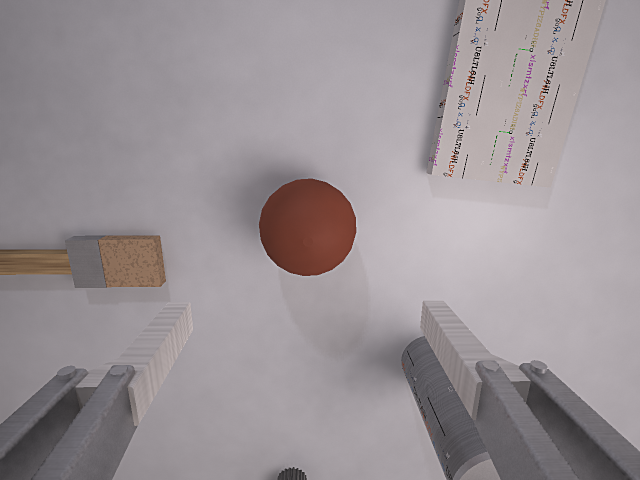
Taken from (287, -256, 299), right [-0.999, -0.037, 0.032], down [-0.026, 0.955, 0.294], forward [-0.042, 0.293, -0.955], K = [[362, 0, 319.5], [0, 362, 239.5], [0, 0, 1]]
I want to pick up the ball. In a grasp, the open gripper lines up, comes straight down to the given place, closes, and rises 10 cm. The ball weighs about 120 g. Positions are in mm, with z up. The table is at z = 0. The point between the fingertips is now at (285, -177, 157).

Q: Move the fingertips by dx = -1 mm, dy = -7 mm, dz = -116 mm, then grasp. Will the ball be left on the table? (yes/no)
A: no
